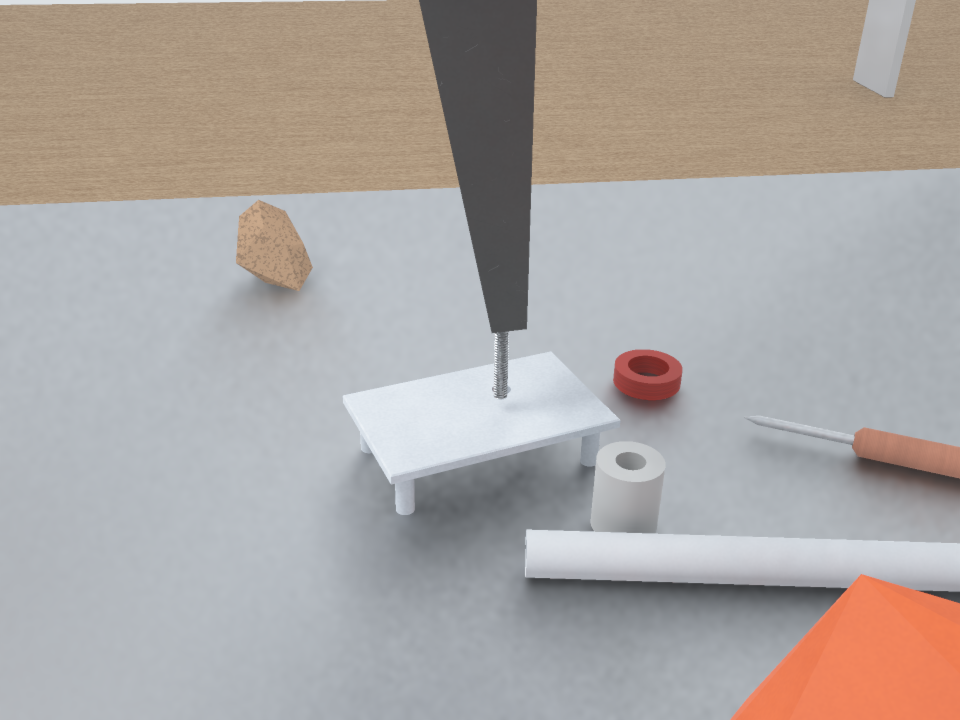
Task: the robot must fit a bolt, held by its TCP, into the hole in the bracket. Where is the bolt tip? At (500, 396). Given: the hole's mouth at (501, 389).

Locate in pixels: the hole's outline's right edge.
(510, 389)
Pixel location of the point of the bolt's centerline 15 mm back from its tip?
(501, 348)
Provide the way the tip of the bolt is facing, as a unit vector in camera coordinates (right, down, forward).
[-0.01, 0.87, 0.49]
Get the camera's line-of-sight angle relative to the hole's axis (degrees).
58°
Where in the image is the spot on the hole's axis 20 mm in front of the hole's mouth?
(503, 327)
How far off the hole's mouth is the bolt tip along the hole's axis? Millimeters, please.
4.2 mm
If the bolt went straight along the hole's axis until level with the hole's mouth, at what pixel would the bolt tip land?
(499, 409)
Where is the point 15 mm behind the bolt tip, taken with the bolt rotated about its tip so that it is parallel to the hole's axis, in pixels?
(501, 348)
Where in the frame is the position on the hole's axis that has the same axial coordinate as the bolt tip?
(501, 376)
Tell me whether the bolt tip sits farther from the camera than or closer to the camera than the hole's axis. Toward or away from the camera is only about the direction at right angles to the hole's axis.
closer
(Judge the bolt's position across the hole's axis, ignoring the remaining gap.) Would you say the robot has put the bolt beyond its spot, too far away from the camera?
No
